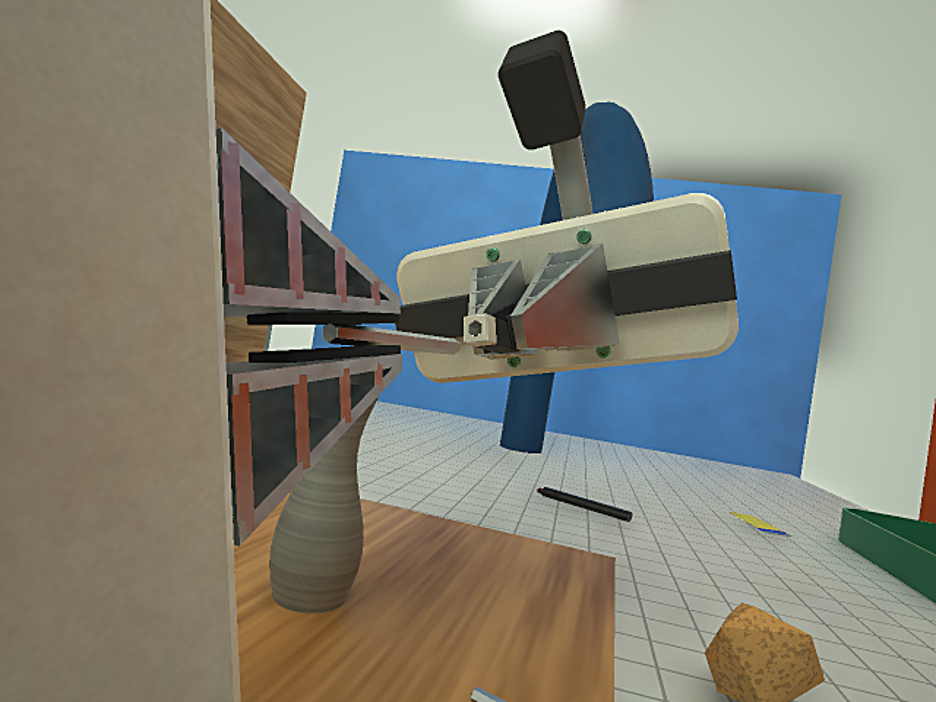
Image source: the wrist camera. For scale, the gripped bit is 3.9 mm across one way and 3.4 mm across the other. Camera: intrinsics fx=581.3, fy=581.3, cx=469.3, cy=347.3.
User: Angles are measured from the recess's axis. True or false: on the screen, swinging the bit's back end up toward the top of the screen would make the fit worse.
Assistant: False
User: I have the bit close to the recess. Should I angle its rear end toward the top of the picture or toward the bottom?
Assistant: Top
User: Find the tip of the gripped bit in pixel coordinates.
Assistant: (454, 346)
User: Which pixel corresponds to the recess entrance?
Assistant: (475, 328)
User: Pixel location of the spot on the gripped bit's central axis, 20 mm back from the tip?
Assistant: (411, 341)
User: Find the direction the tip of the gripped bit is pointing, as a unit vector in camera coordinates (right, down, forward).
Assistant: [0.44, 0.05, 0.90]
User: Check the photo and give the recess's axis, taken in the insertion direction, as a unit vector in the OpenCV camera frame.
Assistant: [0.43, 0.12, 0.89]
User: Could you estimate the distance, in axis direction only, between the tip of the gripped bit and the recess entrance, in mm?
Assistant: 7
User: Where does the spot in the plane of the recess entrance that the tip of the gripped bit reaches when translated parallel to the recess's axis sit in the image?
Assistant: (466, 350)
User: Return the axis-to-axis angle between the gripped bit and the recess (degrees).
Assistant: 4
